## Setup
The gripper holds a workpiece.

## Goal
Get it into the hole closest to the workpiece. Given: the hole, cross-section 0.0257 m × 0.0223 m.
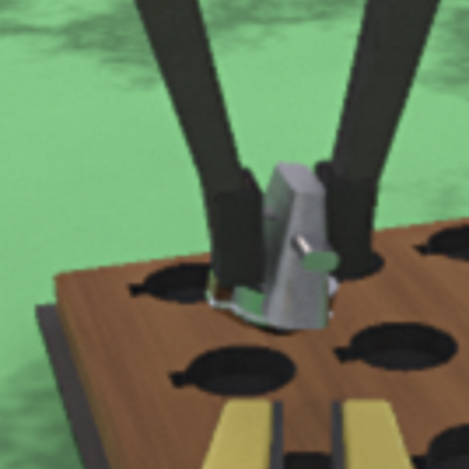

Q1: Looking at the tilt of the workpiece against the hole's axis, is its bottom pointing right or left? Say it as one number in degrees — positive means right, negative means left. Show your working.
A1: Bottom at (275, 324)
20 mm back along its center line: (291, 227)
If it were straight, that would be at (273, 228)
The difference has a component of 18.1 px right
At about 5.36 px/mm, that's 18.1 / 5.36 = 3.4 mm
Its rear end leans asin(3.4 / 20) = 10° that way, so its bottom points left
=> -10
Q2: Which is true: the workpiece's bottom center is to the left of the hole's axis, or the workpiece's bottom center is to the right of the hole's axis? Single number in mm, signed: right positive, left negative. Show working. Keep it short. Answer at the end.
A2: Bottom at (275, 324), hole at (240, 370)
Gap along the axis ≈ 10.7 mm
Pushed straight in, it lands at (276, 373)
Its miss has a component of 35.0 px right
Scale that way ≈ 5.04 px/mm
Offset = 35.0 / 5.04 = 6.9 mm
=> 6.9
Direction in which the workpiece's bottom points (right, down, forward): [-0.13, 0.86, 0.49]
